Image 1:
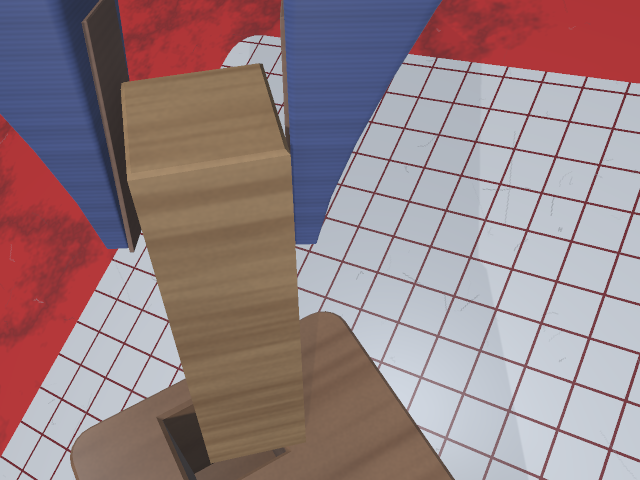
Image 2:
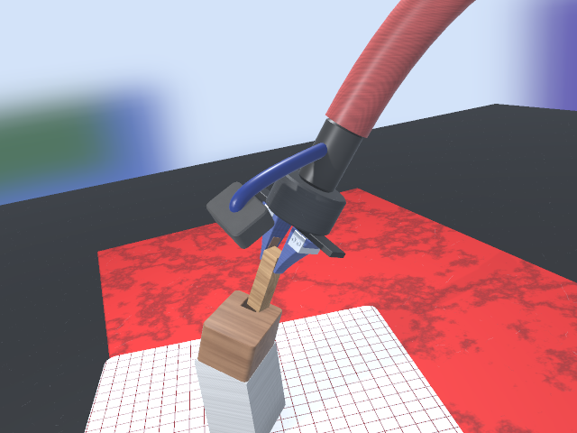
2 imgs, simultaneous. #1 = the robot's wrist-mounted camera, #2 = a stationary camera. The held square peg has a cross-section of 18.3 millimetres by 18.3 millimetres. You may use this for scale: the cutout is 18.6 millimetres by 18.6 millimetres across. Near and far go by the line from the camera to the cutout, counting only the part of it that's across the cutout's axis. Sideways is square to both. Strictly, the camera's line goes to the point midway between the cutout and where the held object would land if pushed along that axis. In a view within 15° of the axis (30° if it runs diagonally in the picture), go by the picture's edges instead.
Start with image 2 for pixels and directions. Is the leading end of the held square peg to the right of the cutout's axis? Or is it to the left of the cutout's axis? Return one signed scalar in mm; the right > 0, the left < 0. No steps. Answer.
6.8

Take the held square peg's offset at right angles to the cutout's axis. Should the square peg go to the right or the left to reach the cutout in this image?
The left

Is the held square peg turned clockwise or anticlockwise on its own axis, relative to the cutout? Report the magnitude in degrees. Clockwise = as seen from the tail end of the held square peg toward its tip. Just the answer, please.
16° clockwise

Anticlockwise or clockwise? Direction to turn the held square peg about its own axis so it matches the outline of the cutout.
Anticlockwise

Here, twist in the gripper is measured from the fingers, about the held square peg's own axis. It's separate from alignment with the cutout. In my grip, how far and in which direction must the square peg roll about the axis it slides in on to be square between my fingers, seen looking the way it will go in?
12° clockwise

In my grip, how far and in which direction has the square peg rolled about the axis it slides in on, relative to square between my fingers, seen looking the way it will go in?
12° counterclockwise

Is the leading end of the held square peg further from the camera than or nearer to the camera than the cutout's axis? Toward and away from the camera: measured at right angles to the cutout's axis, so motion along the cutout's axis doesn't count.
Nearer

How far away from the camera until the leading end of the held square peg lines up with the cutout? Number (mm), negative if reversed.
1.4

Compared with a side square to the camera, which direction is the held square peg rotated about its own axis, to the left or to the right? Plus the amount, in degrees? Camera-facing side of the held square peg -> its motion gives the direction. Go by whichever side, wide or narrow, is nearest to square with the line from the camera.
30° left
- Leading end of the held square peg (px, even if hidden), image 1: [251, 411]
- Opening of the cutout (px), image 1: [222, 433]
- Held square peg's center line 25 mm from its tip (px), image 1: [239, 341]
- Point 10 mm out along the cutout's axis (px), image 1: [212, 412]
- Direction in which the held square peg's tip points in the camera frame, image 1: [0.01, 0.67, 0.75]
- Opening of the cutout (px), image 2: [251, 304]
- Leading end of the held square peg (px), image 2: [257, 305]
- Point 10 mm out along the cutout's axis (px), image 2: [253, 297]
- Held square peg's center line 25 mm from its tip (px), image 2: [263, 288]
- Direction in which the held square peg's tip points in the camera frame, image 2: [-0.29, 0.85, 0.44]
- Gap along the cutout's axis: 1.1 mm
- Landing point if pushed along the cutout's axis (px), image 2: [257, 306]
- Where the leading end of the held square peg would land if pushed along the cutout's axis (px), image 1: [252, 413]
